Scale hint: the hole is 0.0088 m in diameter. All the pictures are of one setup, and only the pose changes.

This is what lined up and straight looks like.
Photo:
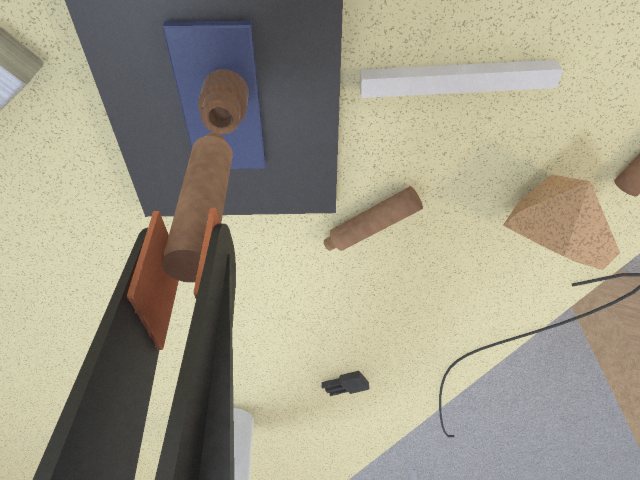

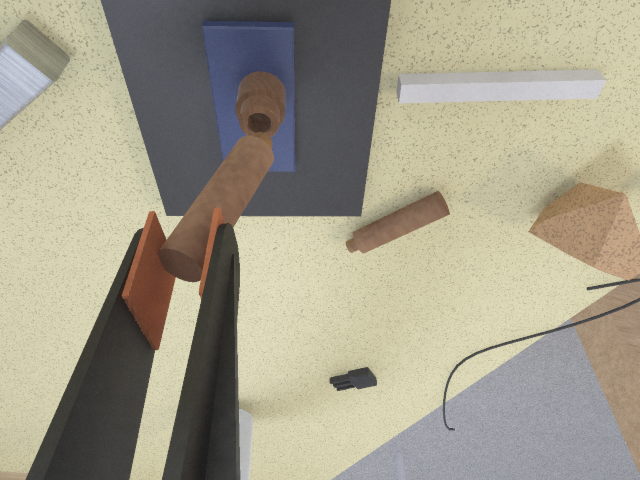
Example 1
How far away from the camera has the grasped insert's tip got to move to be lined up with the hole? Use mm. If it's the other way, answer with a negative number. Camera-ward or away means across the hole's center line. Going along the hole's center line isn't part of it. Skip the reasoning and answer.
0
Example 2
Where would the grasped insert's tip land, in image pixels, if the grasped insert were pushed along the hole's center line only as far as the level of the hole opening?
(264, 123)
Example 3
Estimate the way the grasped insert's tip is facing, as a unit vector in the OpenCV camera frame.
[0.31, -0.71, 0.63]

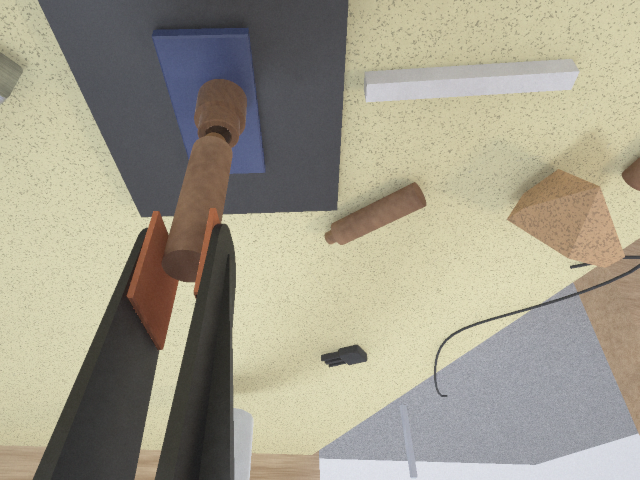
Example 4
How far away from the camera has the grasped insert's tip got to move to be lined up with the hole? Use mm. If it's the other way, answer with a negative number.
-1
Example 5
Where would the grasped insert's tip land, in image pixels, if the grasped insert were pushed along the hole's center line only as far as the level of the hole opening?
(215, 138)
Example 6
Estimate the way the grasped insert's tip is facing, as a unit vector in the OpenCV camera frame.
[-0.03, -0.73, 0.69]

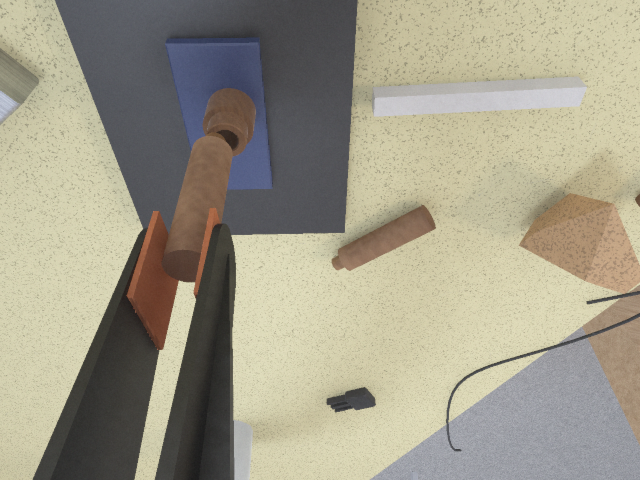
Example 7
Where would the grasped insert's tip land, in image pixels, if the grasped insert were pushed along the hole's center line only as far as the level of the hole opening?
(215, 141)
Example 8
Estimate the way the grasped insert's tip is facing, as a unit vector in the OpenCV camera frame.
[-0.03, -0.73, 0.69]

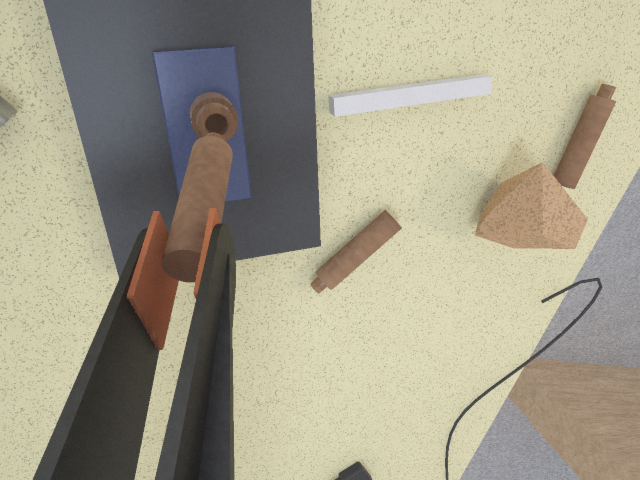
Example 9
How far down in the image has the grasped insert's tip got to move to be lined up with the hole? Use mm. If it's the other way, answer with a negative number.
-2
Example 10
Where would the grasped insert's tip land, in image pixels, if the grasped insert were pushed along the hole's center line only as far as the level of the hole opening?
(211, 130)
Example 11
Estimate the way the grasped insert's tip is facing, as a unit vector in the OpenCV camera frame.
[-0.03, -0.73, 0.69]

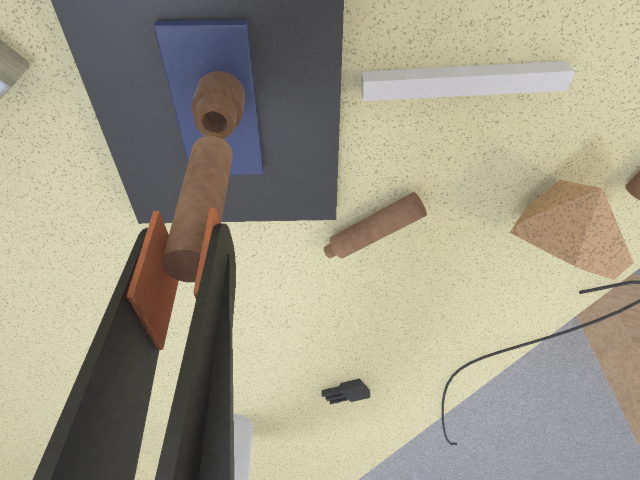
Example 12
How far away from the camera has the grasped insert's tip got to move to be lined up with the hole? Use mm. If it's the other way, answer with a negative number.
-3
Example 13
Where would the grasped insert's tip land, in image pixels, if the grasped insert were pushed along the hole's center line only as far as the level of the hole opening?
(217, 132)
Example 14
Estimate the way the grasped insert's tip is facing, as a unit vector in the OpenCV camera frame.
[-0.03, -0.73, 0.69]

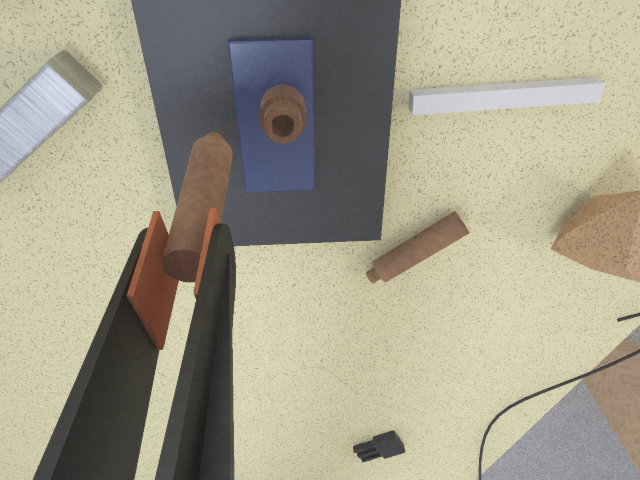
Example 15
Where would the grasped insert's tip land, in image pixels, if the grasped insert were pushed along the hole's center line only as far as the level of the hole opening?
(218, 127)
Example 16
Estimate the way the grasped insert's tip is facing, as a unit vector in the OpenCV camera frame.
[-0.03, -0.73, 0.69]

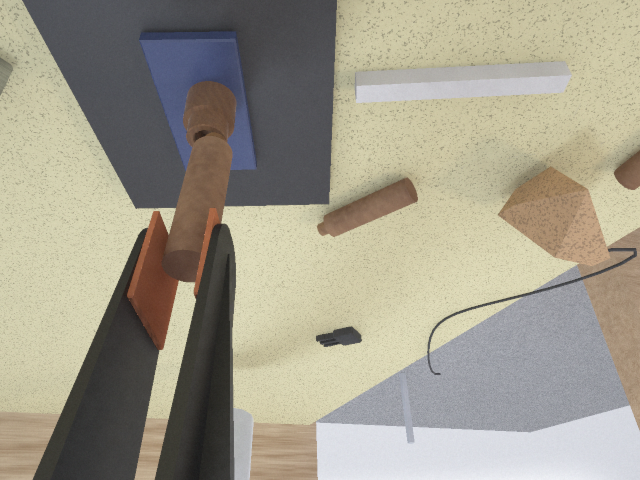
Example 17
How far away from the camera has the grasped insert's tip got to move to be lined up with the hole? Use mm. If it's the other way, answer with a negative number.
2
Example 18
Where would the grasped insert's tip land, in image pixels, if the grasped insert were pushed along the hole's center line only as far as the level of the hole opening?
(215, 137)
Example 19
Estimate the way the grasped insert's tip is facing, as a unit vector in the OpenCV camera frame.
[-0.03, -0.73, 0.69]
